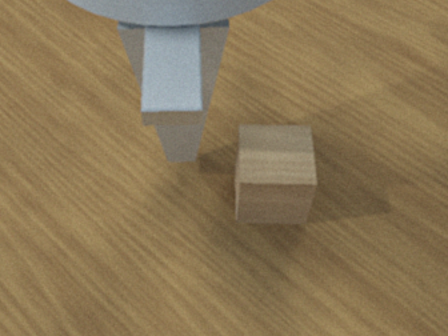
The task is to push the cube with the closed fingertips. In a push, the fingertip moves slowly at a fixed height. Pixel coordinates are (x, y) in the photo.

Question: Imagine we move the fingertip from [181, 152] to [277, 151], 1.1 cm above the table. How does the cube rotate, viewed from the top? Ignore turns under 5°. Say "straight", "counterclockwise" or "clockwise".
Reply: clockwise
